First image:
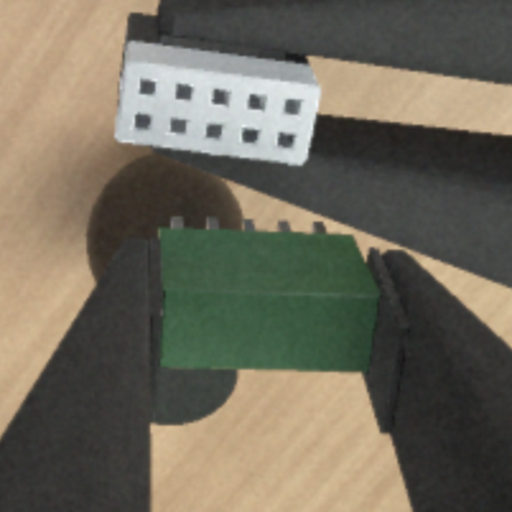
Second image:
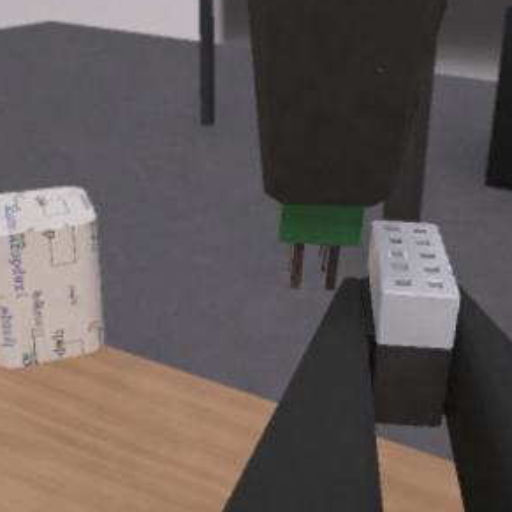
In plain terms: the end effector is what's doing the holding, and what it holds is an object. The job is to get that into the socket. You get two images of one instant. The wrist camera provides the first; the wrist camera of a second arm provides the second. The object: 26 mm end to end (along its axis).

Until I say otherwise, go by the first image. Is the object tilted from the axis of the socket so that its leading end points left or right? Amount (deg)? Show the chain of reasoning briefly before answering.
Leading end at (245, 239)
20 mm back along its center line: (262, 309)
If it were straight, that would be at (258, 314)
The difference has a component of 4.7 px right
At about 7.89 px/mm, that's 4.7 / 7.89 = 0.6 mm
Its tail end leans asin(0.6 / 20) = 2° that way, so its leading end points left
=> 2° left
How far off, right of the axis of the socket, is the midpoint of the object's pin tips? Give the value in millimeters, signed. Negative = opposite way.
1.1
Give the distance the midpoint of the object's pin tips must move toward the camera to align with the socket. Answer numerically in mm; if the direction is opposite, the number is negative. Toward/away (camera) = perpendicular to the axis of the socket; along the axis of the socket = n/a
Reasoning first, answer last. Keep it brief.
The first image: leading end at (245, 239), socket at (217, 115)
The second image: leading end at (307, 254), socket at (412, 253)
Let g be the gap along the axis, d the offset away from the first image's camera, and s the offset to the right in the first image
s ≈ 1.1 mm
In the first image it looks 18.4 mm out along the axis: 0.37 g + 0.93 d - 0.01 s = 18.4
In the second image it looks -2.2 mm out along the axis: 0.9 g - 0.2 d - 0.38 s = -2.2
Solving: g = 2.2 mm, d = 18.9 mm
=> 18.9
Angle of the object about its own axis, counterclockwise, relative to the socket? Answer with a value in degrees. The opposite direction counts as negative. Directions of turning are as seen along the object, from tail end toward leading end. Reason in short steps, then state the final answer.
Across its leading end, its midline runs from (170, 237) to (320, 242)
Matched to the socket, that would run from (170, 231) to (319, 248)
So it's rolled about 5° counterclockwise
=> 5
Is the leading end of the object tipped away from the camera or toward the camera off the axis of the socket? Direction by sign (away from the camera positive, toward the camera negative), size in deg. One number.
2
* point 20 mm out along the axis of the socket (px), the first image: (226, 175)
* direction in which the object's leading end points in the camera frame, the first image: [-0.02, -0.38, 0.93]
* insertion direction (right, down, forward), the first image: [0.01, -0.41, 0.91]
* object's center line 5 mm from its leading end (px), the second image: (310, 225)
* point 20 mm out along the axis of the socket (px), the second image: (426, 140)
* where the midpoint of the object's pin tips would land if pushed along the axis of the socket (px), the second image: (306, 266)
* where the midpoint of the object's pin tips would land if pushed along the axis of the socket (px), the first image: (244, 233)
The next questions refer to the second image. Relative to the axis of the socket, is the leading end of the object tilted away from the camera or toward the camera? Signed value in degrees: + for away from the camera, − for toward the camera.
1
